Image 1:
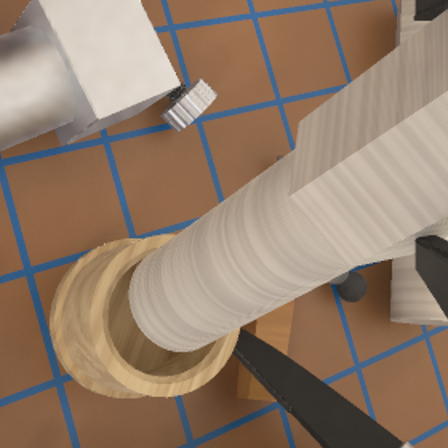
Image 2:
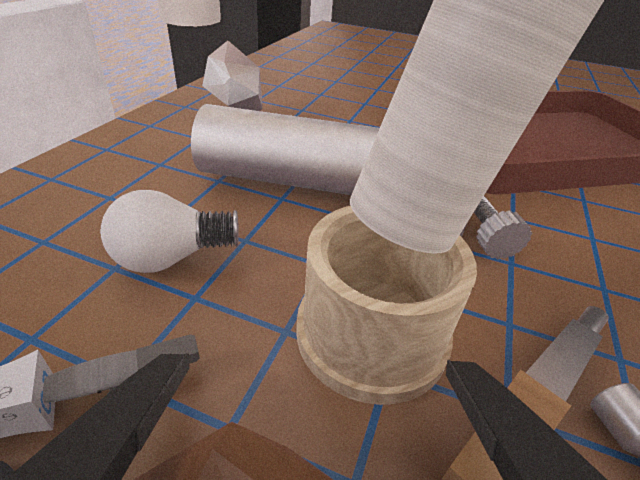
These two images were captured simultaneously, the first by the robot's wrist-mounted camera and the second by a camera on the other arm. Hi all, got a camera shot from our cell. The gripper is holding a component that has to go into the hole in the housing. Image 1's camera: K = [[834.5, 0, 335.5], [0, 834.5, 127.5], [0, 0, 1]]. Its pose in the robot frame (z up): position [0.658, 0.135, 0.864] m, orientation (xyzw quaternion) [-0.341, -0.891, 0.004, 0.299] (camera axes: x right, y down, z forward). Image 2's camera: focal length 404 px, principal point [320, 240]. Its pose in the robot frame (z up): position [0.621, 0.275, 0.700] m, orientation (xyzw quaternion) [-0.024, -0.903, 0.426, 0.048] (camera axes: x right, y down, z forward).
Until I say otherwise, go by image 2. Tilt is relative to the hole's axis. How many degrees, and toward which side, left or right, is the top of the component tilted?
12 degrees, right
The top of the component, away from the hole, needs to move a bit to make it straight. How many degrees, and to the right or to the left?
12° to the left
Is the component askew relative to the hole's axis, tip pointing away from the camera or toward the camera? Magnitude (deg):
11° toward
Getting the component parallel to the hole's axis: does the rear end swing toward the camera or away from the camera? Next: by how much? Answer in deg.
11° toward
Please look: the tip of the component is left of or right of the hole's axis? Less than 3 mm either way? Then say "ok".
ok
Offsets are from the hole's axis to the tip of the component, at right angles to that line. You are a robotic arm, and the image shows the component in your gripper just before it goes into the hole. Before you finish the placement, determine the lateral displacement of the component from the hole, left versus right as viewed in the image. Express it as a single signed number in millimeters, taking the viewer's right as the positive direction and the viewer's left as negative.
+1 mm
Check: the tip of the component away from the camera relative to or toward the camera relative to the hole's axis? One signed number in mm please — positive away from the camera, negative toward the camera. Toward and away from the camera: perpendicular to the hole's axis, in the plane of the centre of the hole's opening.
+4
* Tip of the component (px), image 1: [178, 299]
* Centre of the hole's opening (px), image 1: [169, 313]
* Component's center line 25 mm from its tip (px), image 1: [224, 270]
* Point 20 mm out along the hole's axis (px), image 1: [196, 311]
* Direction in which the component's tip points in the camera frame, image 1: [-0.61, 0.44, 0.66]
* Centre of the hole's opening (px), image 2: [391, 250]
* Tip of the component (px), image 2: [401, 218]
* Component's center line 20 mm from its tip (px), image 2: [436, 150]
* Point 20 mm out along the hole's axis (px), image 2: [405, 188]
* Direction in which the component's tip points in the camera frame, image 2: [-0.32, 0.80, 0.51]
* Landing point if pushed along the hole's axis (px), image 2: [395, 242]
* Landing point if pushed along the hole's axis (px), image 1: [167, 300]
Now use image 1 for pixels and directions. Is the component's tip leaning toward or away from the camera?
It's leaning toward the camera.
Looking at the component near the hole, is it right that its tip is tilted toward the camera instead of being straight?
Yes
